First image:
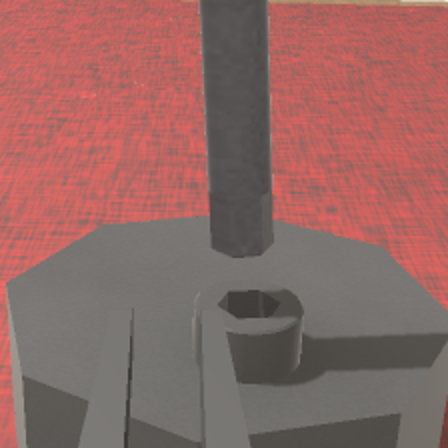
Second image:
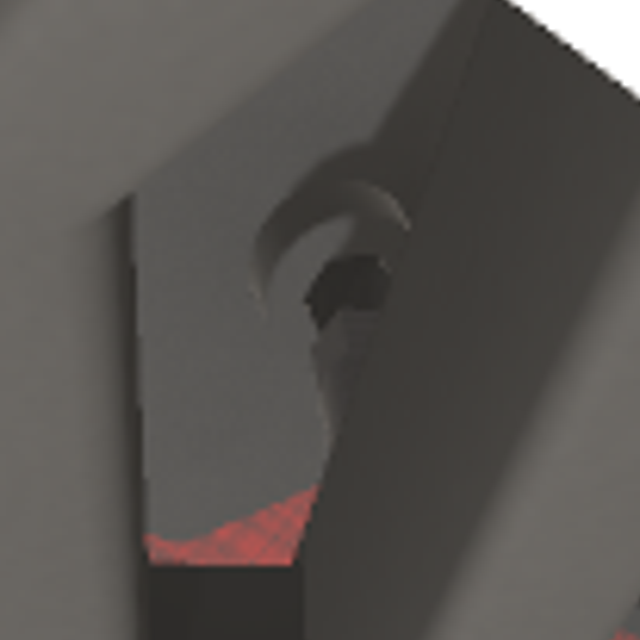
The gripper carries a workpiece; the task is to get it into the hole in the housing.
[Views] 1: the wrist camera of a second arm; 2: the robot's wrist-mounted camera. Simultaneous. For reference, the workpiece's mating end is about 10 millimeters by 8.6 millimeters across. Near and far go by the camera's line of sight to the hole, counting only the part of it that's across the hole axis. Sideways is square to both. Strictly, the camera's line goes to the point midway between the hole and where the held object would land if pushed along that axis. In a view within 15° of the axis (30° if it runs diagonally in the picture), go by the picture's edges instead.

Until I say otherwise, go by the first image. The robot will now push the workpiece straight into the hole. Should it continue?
No. Swing the workpiece's tail end 5 deg right and 5 deg towards the camera, pivoting on its tip. Move the workpiece 1.5 mm right. Then push it straight in.
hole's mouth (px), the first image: [249, 303]
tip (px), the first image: [242, 248]
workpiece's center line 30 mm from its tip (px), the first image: [235, 58]
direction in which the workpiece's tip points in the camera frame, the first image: [0.06, 0.94, 0.33]
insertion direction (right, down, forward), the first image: [-0.02, 0.91, 0.42]
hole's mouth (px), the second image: [350, 298]
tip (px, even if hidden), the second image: [358, 347]
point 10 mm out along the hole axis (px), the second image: [372, 340]
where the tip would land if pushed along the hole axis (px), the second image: [338, 306]
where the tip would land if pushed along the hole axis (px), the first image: [239, 302]
